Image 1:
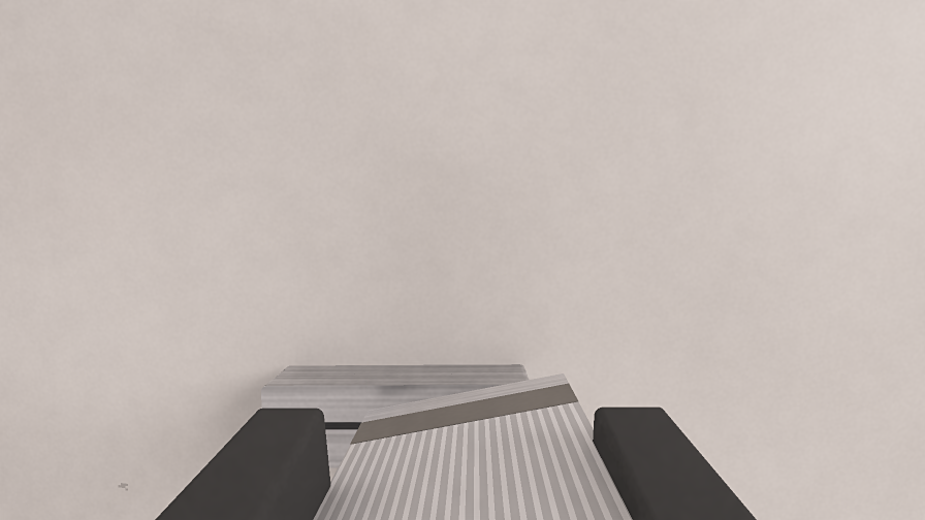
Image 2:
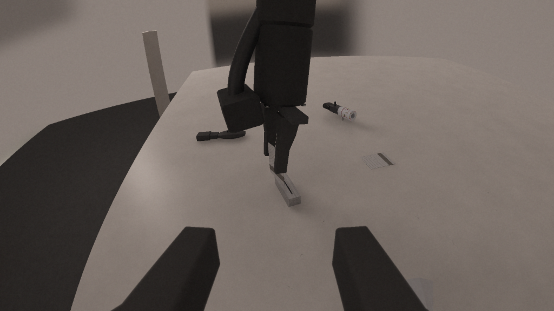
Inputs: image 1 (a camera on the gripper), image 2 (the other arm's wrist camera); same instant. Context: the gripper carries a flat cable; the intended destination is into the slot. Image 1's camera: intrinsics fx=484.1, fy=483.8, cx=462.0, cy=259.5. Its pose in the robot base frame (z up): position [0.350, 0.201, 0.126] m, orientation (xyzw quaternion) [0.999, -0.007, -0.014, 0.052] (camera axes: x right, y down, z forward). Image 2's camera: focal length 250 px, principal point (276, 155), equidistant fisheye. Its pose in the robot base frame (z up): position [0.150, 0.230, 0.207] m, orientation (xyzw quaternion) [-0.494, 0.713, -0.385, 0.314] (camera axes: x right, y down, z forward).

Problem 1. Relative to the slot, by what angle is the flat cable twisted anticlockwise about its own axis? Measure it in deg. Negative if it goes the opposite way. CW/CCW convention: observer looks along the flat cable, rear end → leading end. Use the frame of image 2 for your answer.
+11
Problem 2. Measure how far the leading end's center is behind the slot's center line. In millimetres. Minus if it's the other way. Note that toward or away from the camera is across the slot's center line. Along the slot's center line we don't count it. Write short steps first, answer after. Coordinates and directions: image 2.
Image 2: leading end at (277, 178), slot at (286, 185)
Image 1: leading end at (465, 394), slot at (396, 427)
Let g be the gap along the axis, d the offset away from image 2's camera, and s the offset to the right in image 2
s ≈ -9.4 mm
In image 2 it looks 7.7 mm out along the axis: 0.79 g + 0.61 d + 0.01 s = 7.7
In image 1 it looks 7.7 mm across the axis (right is positive): 1.0 d + 0.07 s = 7.7
Solving: g = 3.4 mm, d = 8.4 mm
Answer: +8.4
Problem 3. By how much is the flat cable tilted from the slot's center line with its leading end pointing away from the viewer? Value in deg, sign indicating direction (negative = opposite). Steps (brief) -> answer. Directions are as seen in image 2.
Leading end at (277, 178)
30 mm back along its center line: (274, 152)
If it were straight, that would be at (274, 152)
The difference has a component of 0.0 px away from the viewer
At about 0.52 px/mm, that's 0.0 / 0.52 = 0.0 mm
Its rear end leans asin(0.0 / 30) = 0° that way
Answer: 0
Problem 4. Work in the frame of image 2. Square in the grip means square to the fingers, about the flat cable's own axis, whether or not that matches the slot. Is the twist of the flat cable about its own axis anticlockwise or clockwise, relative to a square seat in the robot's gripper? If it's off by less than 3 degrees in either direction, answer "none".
anticlockwise
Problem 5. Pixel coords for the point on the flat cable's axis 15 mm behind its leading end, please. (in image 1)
(462, 444)
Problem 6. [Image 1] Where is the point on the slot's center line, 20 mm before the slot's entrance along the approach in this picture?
(367, 506)
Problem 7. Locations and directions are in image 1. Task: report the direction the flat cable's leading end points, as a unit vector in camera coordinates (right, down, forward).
[0.03, -0.10, 0.99]
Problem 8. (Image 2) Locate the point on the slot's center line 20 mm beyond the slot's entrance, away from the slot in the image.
(286, 168)
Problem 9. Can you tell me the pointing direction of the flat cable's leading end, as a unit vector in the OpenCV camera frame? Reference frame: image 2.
[0.07, 0.86, 0.51]
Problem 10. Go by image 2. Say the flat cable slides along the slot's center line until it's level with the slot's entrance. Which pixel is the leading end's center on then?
(277, 181)
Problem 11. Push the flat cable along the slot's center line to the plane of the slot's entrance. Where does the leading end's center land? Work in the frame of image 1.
(465, 385)
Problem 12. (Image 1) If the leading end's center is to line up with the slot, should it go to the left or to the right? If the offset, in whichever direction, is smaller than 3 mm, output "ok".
left
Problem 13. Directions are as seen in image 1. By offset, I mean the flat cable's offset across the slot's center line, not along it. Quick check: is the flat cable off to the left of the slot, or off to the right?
It's off to the right.
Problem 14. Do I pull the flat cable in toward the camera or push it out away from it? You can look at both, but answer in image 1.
Push it out away from the camera, 8.9 mm.
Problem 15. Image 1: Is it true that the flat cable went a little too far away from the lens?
No
